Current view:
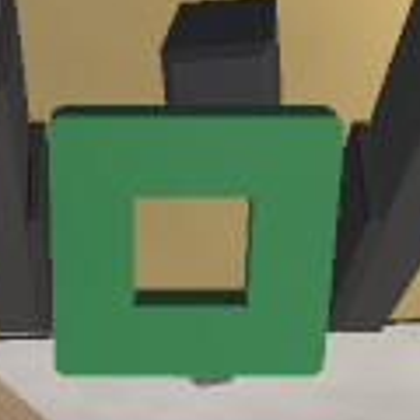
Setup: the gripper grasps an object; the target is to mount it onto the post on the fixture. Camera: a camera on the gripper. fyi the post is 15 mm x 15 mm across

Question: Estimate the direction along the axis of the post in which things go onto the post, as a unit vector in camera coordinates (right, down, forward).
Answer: [0.15, -0.43, 0.89]
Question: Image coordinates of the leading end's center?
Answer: (190, 237)
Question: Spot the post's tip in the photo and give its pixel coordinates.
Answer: (219, 103)
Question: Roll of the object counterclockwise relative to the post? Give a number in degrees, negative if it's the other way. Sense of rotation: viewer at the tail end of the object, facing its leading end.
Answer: -7
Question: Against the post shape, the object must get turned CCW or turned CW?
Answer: CCW
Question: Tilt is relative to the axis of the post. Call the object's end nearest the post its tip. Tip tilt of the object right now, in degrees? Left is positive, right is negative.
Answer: +8°
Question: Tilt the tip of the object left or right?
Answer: Right
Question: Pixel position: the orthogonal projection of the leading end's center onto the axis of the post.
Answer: (217, 113)
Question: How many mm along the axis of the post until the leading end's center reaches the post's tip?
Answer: 4 mm
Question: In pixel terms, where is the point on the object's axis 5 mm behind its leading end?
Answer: (192, 251)
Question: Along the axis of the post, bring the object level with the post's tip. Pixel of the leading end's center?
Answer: (192, 225)
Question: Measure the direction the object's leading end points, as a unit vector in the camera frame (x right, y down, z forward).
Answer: [0.00, -0.40, 0.92]
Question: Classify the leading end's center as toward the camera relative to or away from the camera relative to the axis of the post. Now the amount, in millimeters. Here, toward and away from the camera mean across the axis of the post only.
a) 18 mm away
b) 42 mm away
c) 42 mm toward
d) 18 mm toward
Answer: a
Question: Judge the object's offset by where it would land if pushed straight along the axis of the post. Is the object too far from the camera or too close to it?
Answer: Too far from the camera, by 18 mm.
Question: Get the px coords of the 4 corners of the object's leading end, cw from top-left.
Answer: (50, 104), (337, 104), (316, 357), (56, 357)
